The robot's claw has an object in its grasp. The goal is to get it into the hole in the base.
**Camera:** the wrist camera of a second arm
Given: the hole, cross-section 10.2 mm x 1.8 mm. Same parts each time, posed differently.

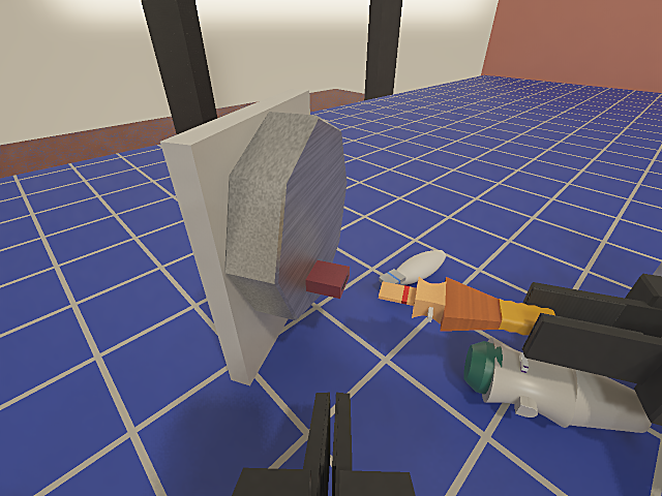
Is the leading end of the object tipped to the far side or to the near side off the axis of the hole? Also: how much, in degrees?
0 deg
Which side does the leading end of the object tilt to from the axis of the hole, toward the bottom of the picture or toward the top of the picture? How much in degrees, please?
0 deg
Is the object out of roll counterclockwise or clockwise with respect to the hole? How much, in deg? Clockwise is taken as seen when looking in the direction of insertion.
0 deg
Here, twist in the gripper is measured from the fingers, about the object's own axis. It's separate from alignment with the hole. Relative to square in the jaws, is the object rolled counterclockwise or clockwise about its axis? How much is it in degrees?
0 deg
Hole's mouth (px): (345, 282)
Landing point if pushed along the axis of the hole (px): (345, 282)

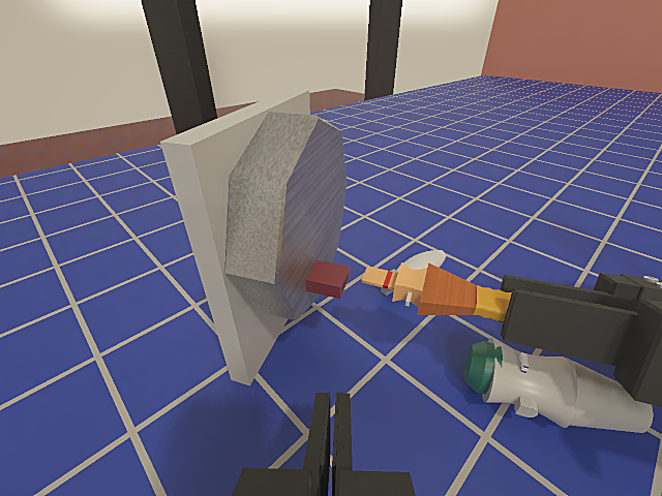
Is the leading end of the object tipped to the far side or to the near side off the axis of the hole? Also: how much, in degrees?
Far side, 2 deg
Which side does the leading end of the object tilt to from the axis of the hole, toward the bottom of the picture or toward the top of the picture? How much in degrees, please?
Up, 2 deg
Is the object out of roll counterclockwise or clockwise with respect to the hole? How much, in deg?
Counterclockwise, 5 deg
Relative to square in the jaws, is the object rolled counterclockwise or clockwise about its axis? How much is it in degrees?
Counterclockwise, 25 deg
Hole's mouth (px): (345, 282)
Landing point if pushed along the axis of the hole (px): (349, 271)

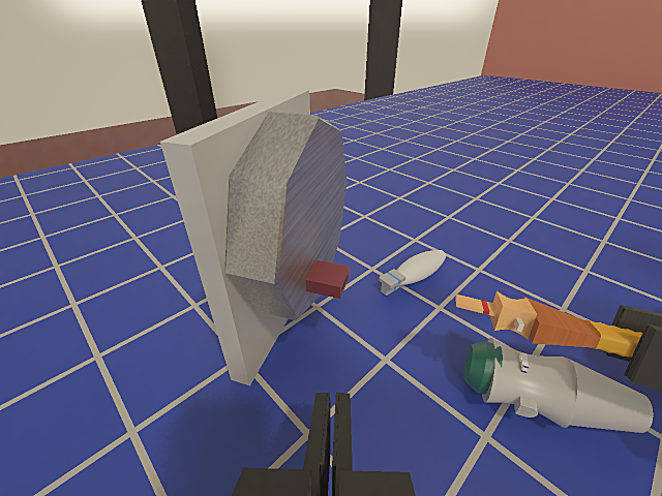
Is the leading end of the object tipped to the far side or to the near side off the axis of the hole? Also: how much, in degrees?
Far side, 1 deg
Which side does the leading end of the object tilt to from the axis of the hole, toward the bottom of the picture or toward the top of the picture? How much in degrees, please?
Up, 2 deg
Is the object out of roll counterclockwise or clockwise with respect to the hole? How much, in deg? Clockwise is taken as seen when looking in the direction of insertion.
Clockwise, 19 deg
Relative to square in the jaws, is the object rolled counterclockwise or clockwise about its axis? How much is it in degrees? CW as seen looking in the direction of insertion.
Counterclockwise, 2 deg
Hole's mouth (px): (345, 282)
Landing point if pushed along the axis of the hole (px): (345, 277)

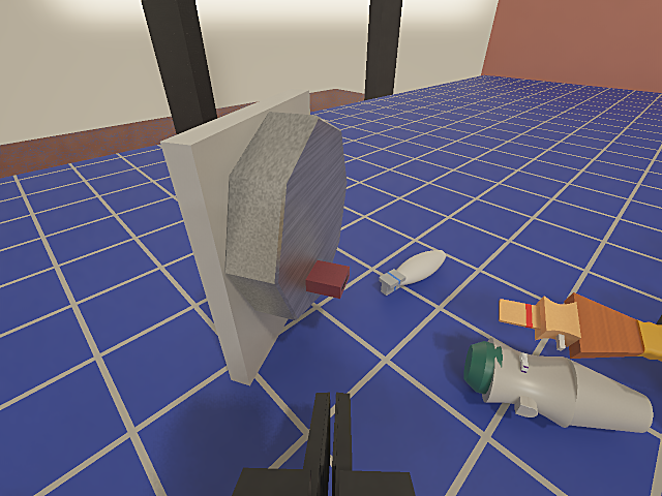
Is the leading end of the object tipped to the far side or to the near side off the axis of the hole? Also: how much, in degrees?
0 deg
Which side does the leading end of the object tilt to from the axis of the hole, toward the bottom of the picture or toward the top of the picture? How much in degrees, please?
0 deg
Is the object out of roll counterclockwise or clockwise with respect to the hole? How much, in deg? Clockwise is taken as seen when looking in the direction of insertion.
Counterclockwise, 21 deg
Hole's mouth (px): (345, 282)
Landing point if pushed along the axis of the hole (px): (347, 278)
